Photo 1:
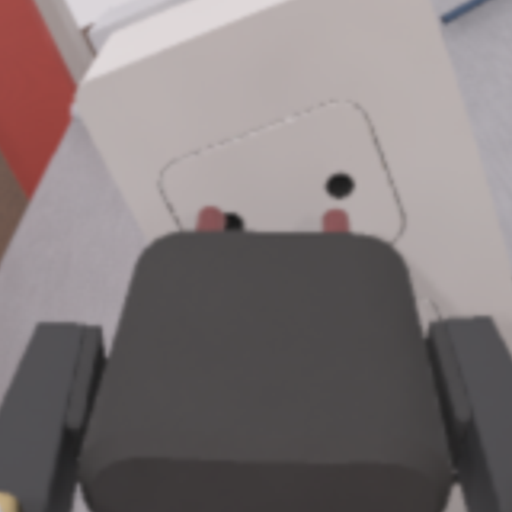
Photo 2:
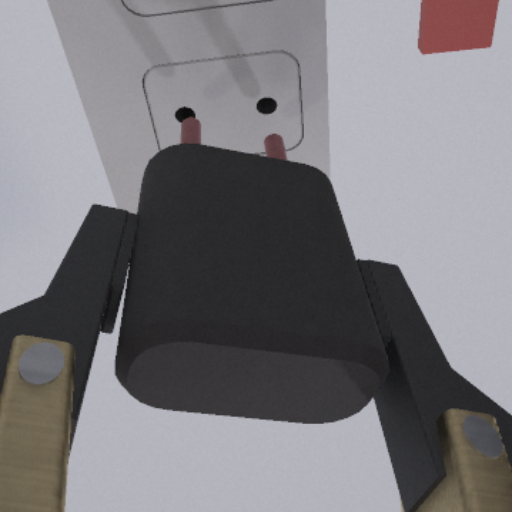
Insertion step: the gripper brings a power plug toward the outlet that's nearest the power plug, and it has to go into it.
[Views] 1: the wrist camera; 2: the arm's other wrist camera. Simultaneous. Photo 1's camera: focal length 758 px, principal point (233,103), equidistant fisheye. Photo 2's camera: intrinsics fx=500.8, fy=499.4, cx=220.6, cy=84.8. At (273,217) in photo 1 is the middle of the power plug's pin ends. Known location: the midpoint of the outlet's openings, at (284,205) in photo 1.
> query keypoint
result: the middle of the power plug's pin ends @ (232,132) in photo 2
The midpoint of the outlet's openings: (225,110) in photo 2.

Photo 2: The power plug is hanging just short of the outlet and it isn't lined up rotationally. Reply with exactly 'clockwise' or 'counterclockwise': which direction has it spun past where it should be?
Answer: clockwise
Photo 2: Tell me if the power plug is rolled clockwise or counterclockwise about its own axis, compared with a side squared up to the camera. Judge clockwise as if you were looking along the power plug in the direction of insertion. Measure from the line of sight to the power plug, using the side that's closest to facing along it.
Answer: Clockwise
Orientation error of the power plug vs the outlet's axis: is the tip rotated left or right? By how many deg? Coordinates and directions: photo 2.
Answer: Left, 1°
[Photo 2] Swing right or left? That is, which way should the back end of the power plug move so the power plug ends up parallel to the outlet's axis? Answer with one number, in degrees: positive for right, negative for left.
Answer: -1
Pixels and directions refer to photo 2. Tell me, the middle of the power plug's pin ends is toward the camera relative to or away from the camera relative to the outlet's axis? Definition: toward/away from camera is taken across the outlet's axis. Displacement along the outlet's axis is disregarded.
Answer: Away
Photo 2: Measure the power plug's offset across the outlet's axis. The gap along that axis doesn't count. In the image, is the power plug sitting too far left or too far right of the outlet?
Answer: Right
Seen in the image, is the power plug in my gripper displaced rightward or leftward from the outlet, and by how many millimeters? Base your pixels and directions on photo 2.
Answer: Rightward, 1 mm
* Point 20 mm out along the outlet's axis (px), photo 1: (287,278)
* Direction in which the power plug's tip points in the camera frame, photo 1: [0.06, -0.39, 0.92]
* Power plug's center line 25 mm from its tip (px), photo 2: (240,215)
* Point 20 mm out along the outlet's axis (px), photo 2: (227,168)
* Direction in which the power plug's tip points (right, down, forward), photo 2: [-0.03, -0.52, 0.85]
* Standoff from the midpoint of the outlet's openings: 6 mm
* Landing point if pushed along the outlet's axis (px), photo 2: (232,116)
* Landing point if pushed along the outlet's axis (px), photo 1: (272,198)
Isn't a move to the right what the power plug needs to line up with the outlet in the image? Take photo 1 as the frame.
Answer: Yes
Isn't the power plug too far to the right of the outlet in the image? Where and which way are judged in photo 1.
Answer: No
